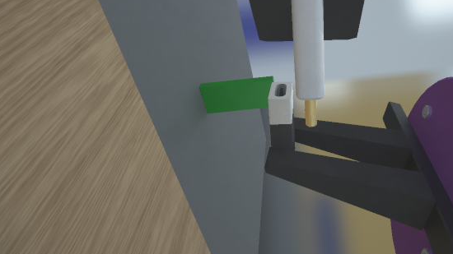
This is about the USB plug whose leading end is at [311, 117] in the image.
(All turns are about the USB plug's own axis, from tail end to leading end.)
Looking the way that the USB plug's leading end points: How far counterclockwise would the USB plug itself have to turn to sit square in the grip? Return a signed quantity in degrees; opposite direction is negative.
0.0
